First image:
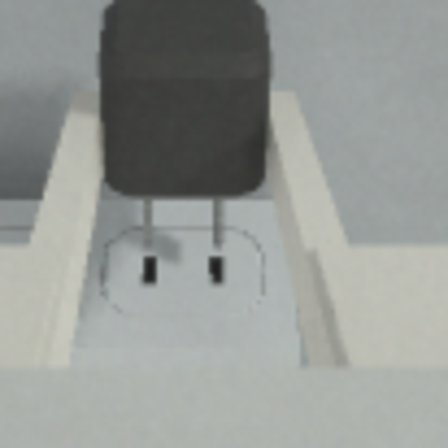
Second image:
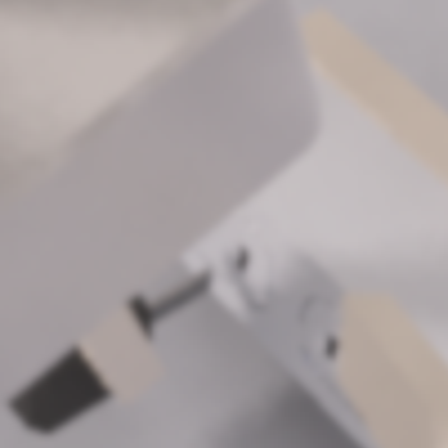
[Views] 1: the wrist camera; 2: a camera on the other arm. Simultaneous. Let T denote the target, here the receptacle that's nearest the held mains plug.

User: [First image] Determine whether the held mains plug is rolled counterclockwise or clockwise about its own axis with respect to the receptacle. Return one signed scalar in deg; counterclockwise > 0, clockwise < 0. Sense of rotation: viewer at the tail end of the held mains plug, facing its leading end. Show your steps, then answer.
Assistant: Across its leading end, its midline runs from (144, 239) to (222, 239)
Matched to the receptacle, that would run from (144, 239) to (222, 239)
So it's rolled about 0°
=> 0
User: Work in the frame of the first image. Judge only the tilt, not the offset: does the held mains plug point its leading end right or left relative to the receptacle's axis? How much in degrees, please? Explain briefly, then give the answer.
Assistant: Leading end at (183, 239)
30 mm back along its center line: (184, 108)
If it were straight, that would be at (184, 108)
The difference has a component of 0.0 px left
At about 5.95 px/mm, that's 0.0 / 5.95 = 0.0 mm
Its tail end leans asin(0.0 / 30) = 0° that way
=> 0°
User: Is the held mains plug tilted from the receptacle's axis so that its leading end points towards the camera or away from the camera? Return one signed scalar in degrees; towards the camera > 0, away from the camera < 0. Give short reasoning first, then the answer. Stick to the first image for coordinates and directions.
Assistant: If it were straight, the held mains plug would be seen about 47° from end-on
It's seen about 47° from end-on
Its tail end leans 47 - 47 = 0°
=> 0
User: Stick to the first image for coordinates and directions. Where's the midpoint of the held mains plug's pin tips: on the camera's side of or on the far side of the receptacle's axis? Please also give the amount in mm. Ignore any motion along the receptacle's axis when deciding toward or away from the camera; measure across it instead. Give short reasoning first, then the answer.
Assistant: The first image: leading end at (183, 239), receptacle at (183, 269)
The second image: leading end at (191, 256), receptacle at (223, 238)
Let g be the gap along the axis, d the offset away from the first image's camera, and s the offset to the right in the first image
s ≈ 0.0 mm
In the first image it looks 5.5 mm out along the axis: 0.71 g + 0.71 d = 5.5
In the second image it looks 7.3 mm out along the axis: 0.9 g + 0.37 d + 0.21 s = 7.3
Solving: g = 8.4 mm, d = -0.6 mm
=> 0.6 mm to the camera's side
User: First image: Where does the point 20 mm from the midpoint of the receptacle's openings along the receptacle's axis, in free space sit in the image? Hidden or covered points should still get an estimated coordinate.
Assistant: (183, 189)
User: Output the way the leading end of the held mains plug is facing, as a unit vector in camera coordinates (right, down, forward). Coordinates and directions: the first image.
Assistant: [0.00, 0.81, 0.59]
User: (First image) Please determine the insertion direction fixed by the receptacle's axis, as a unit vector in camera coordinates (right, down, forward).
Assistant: [0.00, 0.81, 0.59]
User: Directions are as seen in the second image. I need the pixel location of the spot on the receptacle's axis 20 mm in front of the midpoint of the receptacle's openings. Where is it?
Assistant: (145, 285)
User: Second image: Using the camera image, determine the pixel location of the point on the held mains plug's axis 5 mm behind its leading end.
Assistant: (171, 268)
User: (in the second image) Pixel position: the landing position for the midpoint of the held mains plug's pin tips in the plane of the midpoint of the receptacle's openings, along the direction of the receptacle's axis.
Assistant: (223, 237)
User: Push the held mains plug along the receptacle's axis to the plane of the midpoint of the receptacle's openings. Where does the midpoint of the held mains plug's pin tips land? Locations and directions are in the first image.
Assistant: (183, 272)
